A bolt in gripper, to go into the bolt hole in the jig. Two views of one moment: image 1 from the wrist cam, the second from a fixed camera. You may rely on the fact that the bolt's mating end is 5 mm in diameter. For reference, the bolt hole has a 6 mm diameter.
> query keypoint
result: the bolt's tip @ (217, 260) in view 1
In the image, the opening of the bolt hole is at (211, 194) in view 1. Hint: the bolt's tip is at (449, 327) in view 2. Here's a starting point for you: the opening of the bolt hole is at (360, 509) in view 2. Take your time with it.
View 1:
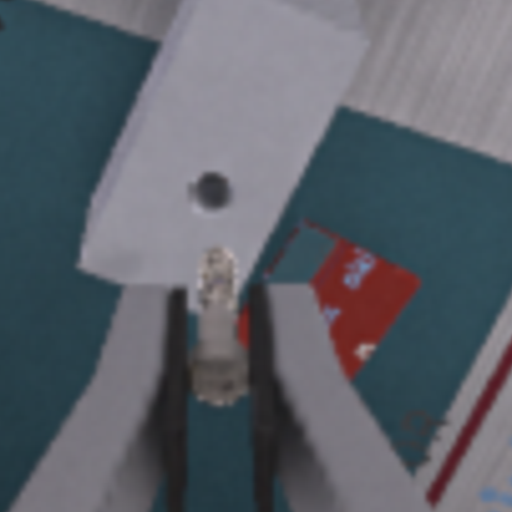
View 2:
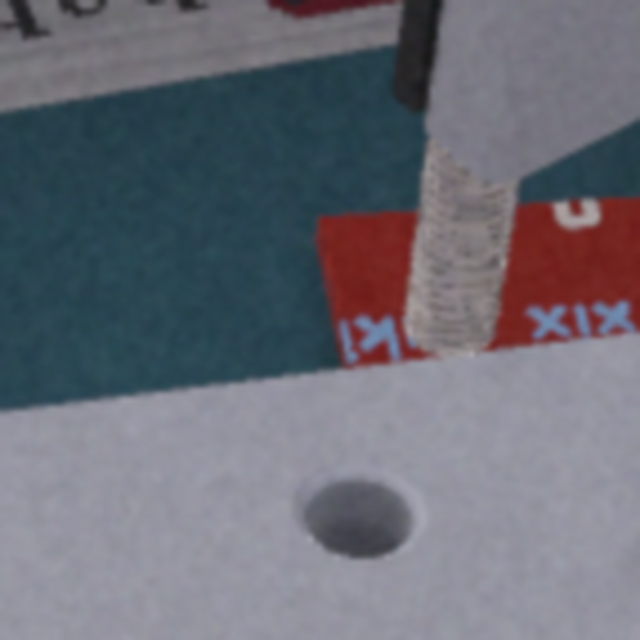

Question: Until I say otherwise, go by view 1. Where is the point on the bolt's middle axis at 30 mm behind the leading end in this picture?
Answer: (219, 380)
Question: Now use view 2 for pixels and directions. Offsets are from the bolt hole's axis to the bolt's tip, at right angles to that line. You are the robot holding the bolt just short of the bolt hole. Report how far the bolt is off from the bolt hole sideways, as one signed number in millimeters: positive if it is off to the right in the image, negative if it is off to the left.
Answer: +3.4 mm
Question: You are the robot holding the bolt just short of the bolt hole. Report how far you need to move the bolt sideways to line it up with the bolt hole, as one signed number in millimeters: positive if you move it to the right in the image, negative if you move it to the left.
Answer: -3.4 mm
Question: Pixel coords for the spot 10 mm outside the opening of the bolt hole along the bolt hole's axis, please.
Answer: (377, 379)
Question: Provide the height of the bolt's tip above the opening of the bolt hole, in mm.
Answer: 10.2 mm
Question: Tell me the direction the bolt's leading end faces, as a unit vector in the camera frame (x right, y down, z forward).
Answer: [0.03, 0.62, 0.78]
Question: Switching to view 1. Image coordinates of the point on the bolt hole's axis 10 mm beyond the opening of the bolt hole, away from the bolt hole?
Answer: (211, 226)
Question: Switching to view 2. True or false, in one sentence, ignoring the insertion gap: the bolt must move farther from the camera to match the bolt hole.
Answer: False, it must not move farther from the camera.
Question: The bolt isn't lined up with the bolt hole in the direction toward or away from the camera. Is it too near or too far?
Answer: Too far
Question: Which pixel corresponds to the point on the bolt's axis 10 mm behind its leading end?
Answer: (469, 188)
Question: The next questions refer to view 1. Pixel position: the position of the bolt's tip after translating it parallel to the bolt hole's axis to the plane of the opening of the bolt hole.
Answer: (217, 227)
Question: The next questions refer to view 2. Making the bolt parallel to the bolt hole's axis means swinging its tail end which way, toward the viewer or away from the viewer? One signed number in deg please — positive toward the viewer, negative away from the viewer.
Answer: 0.0
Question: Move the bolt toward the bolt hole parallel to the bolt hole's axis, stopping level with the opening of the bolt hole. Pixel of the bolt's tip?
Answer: (430, 459)
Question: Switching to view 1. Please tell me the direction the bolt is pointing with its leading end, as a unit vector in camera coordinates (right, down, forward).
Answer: [-0.03, -0.44, 0.90]
